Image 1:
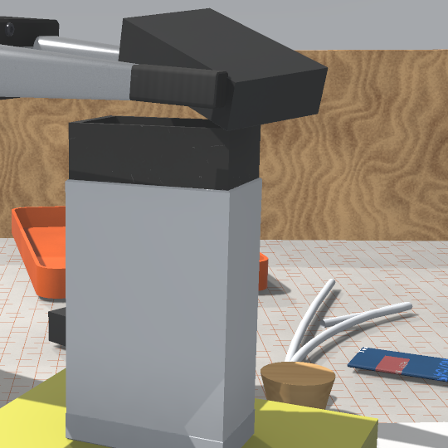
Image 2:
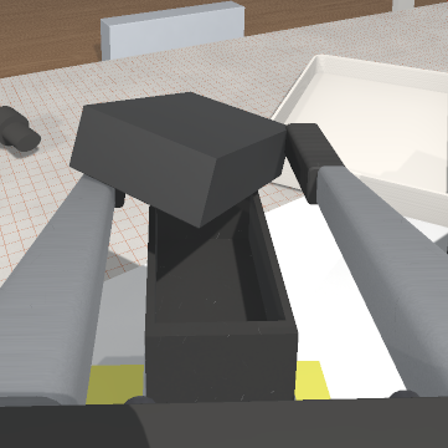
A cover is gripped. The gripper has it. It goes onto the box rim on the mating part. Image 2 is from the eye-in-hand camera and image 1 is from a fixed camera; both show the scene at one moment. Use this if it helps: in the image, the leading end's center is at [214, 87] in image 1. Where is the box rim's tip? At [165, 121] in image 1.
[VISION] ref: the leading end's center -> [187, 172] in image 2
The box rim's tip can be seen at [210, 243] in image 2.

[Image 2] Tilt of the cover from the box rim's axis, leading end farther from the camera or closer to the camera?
closer
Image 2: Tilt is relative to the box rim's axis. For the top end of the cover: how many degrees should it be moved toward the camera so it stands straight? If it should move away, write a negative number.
+14°
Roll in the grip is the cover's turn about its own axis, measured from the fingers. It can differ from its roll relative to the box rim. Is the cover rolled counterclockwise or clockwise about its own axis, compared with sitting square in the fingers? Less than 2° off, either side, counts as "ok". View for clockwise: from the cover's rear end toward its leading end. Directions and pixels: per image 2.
clockwise
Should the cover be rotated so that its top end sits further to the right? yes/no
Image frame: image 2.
no
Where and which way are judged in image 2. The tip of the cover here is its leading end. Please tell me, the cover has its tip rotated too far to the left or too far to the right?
Too far to the left.
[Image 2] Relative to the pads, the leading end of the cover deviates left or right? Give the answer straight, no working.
left
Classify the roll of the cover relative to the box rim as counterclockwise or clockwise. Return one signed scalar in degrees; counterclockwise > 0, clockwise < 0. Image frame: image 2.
-31
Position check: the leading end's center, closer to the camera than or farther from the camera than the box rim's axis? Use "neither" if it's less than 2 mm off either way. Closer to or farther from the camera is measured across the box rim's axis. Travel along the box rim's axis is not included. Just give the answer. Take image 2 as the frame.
farther
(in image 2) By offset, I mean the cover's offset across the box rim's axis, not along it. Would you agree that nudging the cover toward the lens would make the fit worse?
No
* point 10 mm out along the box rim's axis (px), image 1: [165, 92]
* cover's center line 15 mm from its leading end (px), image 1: [220, 45]
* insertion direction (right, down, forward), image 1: [0.00, 0.98, 0.20]
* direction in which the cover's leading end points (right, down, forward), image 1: [-0.07, 0.86, 0.50]
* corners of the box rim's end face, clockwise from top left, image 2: [150, 181], [255, 180], [298, 333], [144, 336]
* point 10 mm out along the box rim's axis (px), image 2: [210, 210]
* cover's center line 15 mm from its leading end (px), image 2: [199, 121]
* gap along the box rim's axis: 11.8 mm
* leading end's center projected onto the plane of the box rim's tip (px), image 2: [187, 207]
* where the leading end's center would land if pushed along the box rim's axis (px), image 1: [213, 122]
